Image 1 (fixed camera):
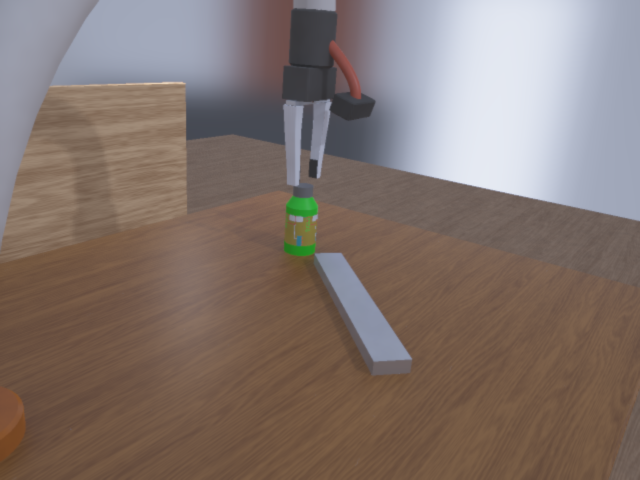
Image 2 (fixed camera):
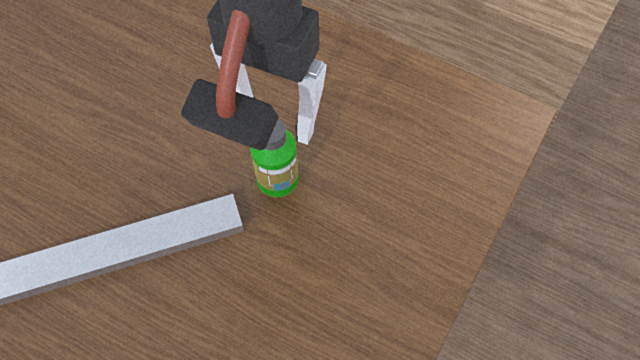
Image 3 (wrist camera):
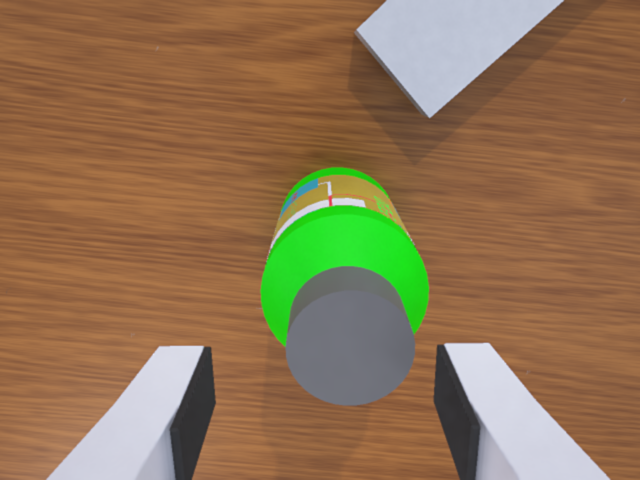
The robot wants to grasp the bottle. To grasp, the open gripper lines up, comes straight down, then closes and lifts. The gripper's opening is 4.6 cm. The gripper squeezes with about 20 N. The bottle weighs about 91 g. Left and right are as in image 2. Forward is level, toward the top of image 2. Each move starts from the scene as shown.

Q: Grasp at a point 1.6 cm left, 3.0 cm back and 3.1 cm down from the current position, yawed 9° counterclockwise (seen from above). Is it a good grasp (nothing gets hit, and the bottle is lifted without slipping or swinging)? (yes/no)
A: no

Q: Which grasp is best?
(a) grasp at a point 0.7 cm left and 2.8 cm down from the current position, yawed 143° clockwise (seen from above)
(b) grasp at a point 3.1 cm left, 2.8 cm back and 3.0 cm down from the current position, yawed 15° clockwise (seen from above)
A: (a)

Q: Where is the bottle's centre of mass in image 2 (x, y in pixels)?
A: (274, 158)

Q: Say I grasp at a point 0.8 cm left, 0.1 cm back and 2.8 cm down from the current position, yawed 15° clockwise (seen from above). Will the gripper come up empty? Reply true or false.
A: false

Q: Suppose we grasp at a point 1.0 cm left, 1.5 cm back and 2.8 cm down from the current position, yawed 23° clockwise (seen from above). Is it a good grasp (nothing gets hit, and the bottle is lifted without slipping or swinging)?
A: No.

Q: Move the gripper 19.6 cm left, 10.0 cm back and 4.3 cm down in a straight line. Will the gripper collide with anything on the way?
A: No

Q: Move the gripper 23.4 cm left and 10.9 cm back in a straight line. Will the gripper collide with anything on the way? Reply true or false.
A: false

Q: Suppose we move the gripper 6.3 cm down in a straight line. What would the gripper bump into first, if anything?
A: The bottle

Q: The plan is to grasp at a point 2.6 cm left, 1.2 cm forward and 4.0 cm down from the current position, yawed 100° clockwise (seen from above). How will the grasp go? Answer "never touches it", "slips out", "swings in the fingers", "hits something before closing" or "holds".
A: slips out

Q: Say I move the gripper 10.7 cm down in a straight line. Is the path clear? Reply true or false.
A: false
